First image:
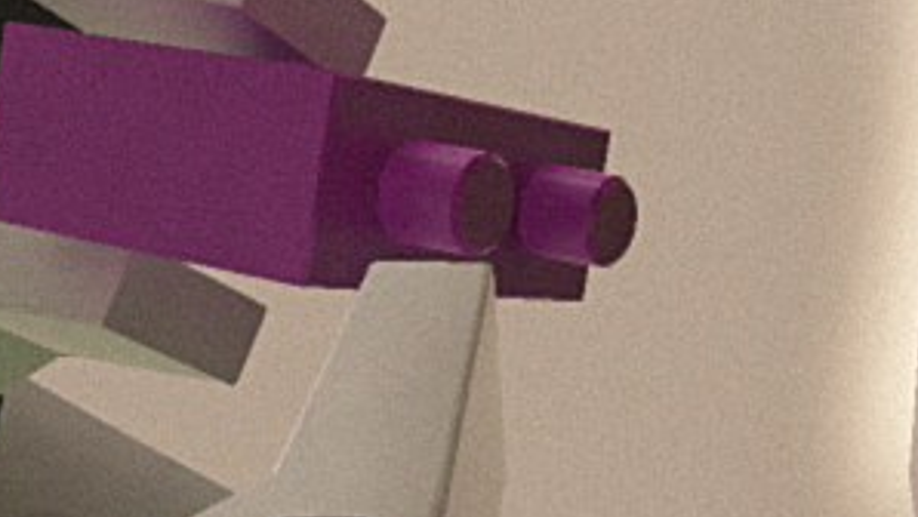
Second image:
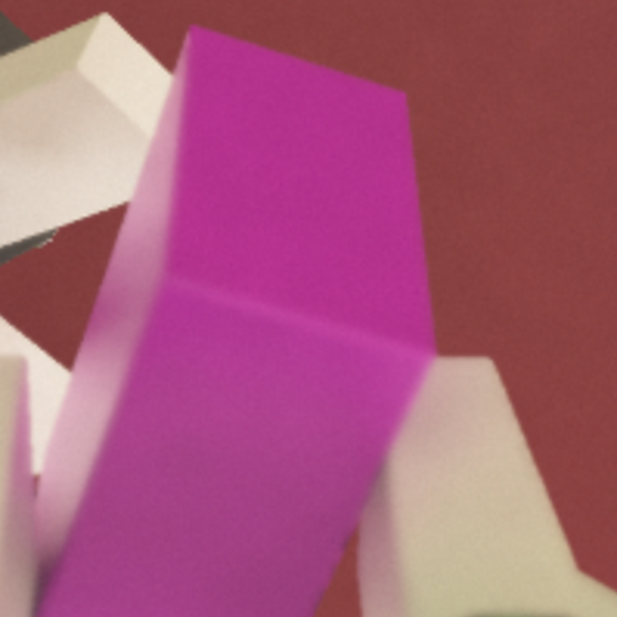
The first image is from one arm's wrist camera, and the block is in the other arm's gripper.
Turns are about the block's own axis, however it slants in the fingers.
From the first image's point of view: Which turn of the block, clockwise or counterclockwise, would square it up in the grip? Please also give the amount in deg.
17° clockwise
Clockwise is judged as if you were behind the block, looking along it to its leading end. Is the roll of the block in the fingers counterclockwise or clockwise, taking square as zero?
Clockwise
